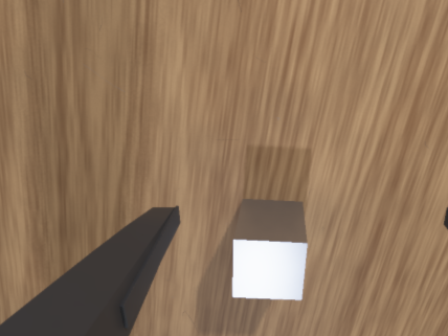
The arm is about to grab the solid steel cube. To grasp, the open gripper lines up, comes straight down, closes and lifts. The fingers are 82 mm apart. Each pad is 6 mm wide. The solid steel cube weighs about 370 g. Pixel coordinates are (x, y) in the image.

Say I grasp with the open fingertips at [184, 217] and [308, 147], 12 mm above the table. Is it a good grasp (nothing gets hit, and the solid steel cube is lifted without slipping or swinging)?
No
